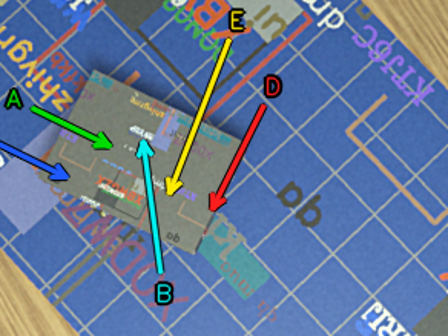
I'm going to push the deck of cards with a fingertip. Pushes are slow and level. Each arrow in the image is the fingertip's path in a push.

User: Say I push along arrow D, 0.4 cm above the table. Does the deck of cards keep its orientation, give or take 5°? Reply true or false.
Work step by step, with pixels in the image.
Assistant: The push goes from (263, 106) to (212, 208).
In the image, it goes mostly down.
The center of mass is at (144, 163).
The push's line passes right of the center of mass.
Pushing down, right of the center of mass, turns it clockwise.
Answer: false
